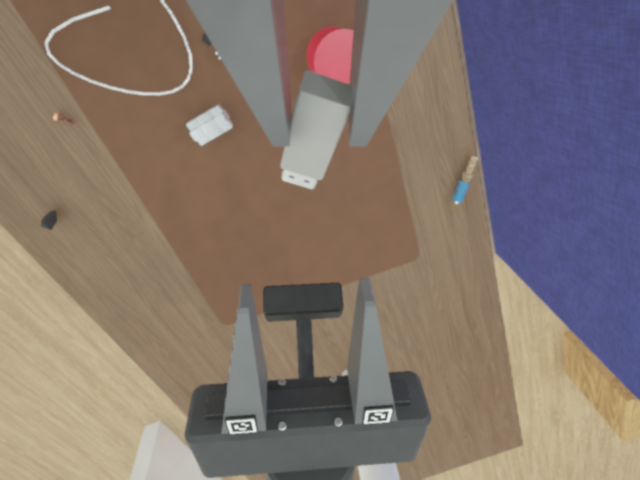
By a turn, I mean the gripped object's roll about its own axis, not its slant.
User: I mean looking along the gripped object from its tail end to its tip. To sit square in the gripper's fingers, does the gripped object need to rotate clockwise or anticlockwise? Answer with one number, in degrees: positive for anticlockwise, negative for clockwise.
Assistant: +11

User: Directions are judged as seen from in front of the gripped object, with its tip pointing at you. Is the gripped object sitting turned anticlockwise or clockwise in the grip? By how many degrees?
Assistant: 11° anticlockwise
